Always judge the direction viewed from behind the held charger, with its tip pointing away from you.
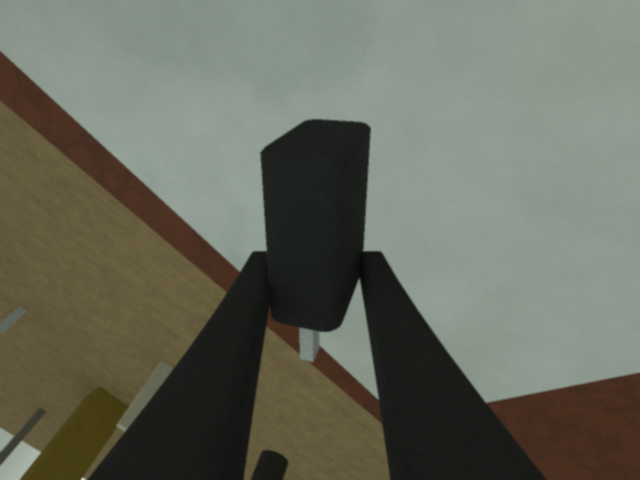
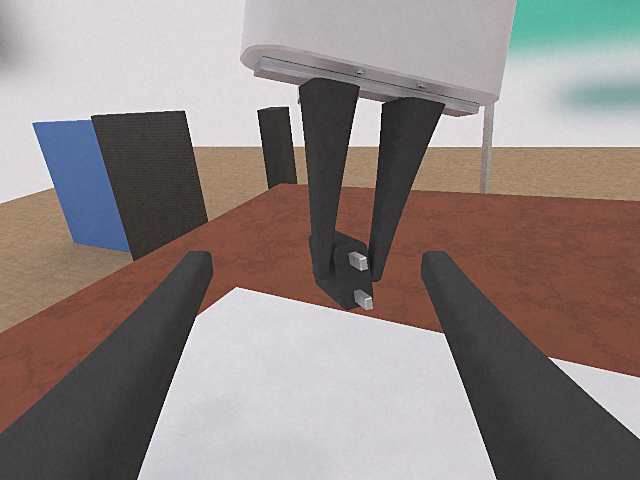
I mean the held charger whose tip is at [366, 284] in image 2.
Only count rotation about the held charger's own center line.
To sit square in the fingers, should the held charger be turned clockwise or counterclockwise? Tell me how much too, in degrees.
Counterclockwise, 17 degrees

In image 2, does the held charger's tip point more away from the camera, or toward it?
Toward

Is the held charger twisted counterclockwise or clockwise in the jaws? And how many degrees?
Clockwise, 17 degrees
